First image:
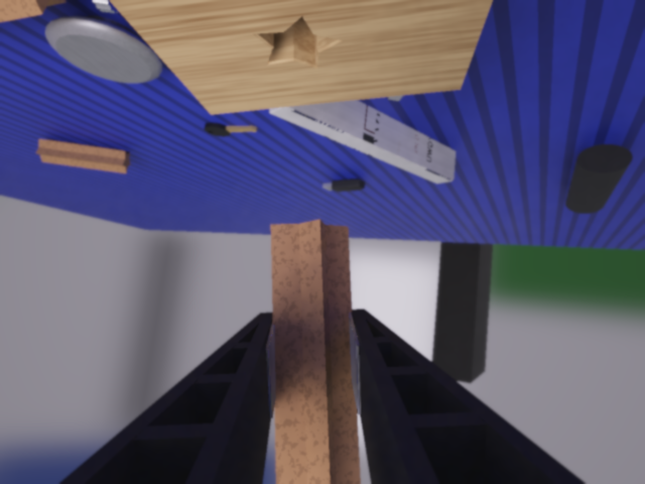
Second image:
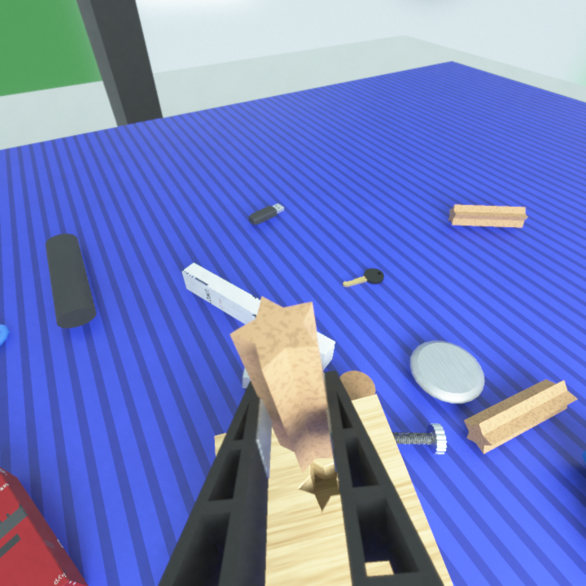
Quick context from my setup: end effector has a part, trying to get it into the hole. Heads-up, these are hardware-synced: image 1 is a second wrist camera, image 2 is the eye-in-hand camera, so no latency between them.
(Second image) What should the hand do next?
Turn the part 8° counterclockwise, as seen from its rear end. Shift the part 1 mm right. Then guide it straight in.
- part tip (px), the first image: (306, 227)
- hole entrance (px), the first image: (296, 46)
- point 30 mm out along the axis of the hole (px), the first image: (299, 138)
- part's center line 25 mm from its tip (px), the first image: (309, 314)
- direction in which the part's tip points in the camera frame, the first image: [-0.04, -0.99, 0.15]
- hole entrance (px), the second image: (323, 482)
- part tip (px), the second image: (309, 442)
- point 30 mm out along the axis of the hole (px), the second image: (318, 463)
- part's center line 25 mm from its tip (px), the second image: (301, 417)
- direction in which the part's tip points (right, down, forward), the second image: [0.15, 0.67, 0.73]
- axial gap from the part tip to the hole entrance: 57 mm
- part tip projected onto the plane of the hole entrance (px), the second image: (320, 482)
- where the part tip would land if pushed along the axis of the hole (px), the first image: (300, 46)

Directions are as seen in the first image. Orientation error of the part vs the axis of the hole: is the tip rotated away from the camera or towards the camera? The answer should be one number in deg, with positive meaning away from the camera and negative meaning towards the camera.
0

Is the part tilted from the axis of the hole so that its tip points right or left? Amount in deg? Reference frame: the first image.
0°
